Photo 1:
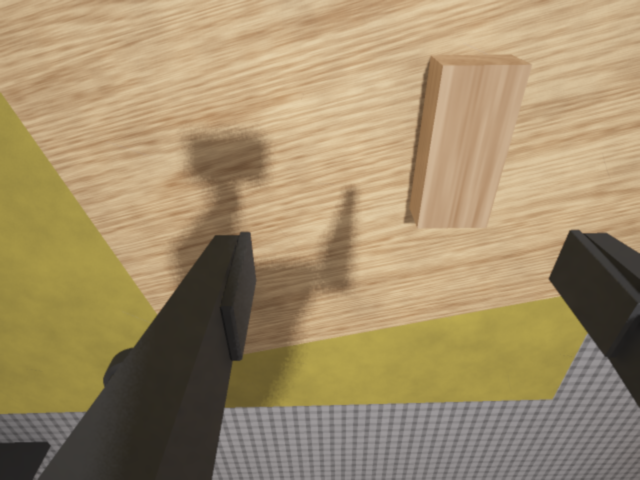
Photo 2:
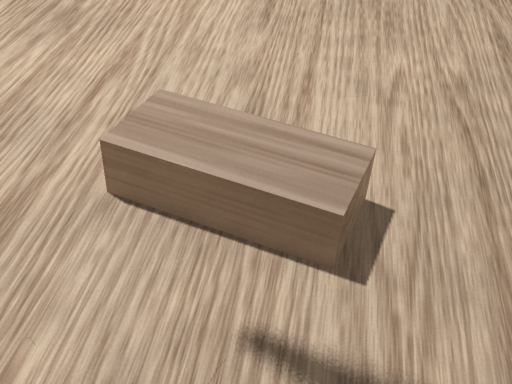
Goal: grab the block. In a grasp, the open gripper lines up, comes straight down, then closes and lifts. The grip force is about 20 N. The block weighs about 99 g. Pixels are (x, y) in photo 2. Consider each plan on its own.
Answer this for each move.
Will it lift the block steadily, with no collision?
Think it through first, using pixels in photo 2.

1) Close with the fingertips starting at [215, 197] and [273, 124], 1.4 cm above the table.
Way in: a finger hits the block at [227, 175].
Answer: No

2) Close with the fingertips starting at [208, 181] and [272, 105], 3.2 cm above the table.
Way in: clear.
Between the pads: nothing. They close 0.2 cm short of it.
Answer: No

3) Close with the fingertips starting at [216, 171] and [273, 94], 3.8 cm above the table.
Way in: clear.
Between the pads: nothing. They close 0.8 cm short of it.
Answer: No

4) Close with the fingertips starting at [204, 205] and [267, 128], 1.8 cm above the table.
Way in: clear.
The fingers overlap it by 1.1 cm from their tips.
Width at the pads: 5.0 cm
Once gripped, the pads press on it head-on.
Weight: about 99 g
Center of mass: [238, 170], 0.1 cm horizontally from the middle of where it's gripped
The pads can hold that.
Answer: Yes

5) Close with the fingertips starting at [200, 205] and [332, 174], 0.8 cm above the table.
Way in: a finger hits the block at [201, 172].
Answer: No
